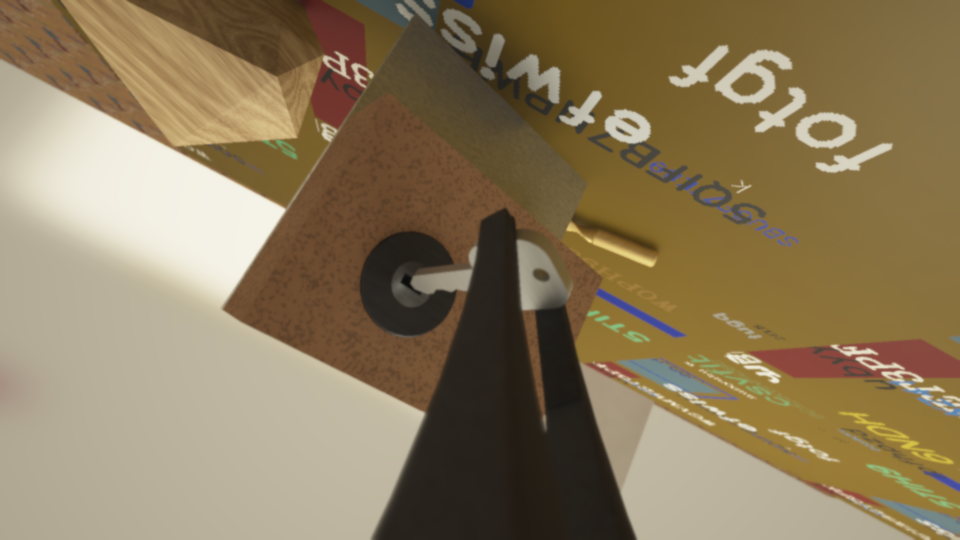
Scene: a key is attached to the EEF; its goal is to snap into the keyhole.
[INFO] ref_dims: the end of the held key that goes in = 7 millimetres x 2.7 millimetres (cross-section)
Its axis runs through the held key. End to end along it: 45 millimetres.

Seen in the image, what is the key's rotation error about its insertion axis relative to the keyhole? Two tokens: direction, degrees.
clockwise 15
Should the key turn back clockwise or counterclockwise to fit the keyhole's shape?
counterclockwise
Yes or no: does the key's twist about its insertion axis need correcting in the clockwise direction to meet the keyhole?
No
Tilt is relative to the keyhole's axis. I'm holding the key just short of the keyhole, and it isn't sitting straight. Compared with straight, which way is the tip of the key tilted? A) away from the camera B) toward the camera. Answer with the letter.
B
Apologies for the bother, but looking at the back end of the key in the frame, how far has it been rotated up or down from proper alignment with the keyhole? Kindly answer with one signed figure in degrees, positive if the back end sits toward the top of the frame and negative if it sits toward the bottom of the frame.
+8°
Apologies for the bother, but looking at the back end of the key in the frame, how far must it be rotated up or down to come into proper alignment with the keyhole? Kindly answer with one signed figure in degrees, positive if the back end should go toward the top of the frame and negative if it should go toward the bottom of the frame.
-8°
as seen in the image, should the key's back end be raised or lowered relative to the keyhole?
it should be lowered.
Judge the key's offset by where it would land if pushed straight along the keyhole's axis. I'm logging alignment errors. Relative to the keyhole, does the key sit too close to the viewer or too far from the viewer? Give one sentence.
It sits too close to the viewer.
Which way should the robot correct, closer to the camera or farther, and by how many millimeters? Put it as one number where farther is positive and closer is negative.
+2.6 mm
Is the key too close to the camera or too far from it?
Too close
